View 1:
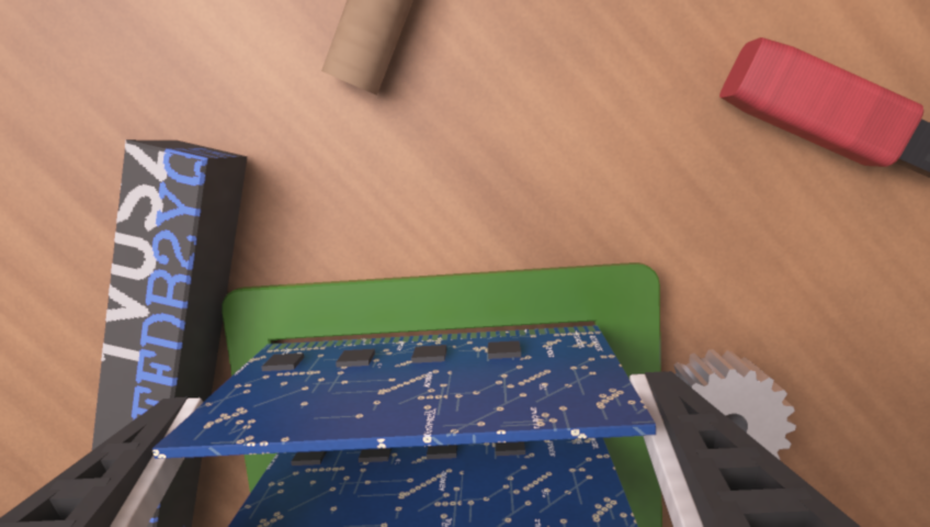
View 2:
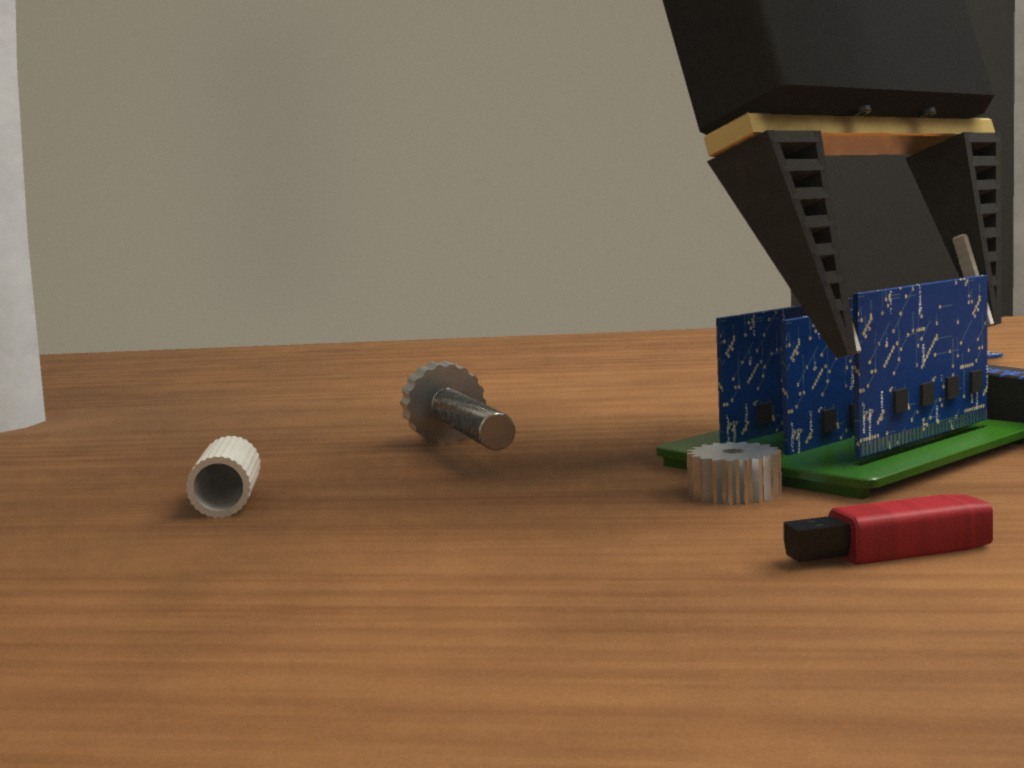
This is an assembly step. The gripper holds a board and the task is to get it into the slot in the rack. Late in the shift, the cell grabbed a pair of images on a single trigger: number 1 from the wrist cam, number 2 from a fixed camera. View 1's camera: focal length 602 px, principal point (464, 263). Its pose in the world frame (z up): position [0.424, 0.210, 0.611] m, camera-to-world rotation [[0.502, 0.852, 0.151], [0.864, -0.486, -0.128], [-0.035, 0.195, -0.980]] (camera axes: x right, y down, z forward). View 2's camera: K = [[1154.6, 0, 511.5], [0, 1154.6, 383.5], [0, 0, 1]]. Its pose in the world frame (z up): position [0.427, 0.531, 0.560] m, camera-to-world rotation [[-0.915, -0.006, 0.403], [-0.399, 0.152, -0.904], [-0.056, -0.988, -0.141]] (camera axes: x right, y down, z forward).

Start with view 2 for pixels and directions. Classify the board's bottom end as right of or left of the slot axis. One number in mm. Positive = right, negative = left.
0
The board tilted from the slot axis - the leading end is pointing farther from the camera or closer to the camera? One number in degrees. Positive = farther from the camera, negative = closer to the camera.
0
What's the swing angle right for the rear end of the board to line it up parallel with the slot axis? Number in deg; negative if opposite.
0
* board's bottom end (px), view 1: (430, 338)
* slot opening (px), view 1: (431, 335)
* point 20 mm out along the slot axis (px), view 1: (420, 370)
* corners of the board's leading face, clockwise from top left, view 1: (273, 343), (590, 325), (590, 333), (274, 350)
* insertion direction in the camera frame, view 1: [0.04, -0.20, 0.98]
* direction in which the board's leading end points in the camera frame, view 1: [0.04, -0.19, 0.98]
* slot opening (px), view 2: (925, 443)
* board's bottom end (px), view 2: (925, 437)
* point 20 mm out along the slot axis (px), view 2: (924, 376)
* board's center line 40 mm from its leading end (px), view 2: (924, 300)
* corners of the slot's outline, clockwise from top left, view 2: (856, 463), (980, 425), (986, 425), (862, 464)
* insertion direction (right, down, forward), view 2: [0.06, 0.99, 0.14]
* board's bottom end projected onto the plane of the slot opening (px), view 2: (925, 443)
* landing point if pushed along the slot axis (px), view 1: (431, 335)
